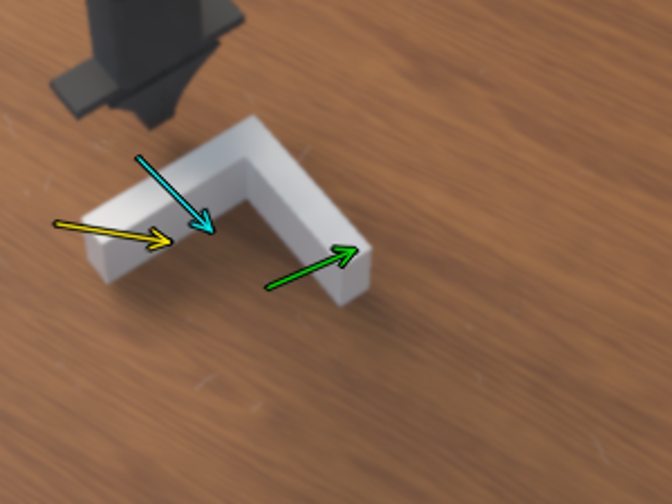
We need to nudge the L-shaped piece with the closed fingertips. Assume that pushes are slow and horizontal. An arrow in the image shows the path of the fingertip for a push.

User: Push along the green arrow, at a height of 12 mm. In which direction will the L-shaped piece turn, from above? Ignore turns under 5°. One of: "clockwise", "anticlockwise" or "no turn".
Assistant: anticlockwise
